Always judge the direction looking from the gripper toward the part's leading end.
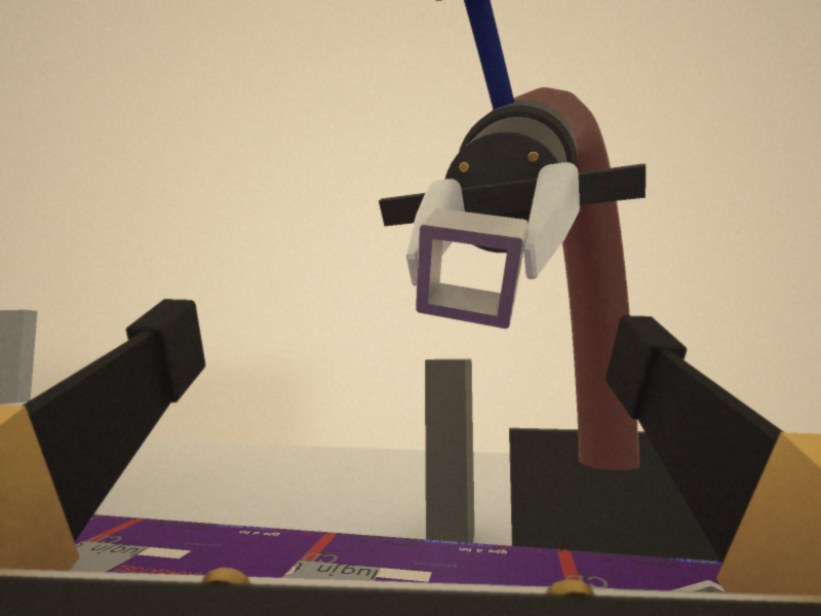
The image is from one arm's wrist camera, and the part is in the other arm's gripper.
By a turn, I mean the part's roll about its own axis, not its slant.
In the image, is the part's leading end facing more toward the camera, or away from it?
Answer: Toward
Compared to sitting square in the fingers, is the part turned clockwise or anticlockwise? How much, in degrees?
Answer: 14 degrees anticlockwise
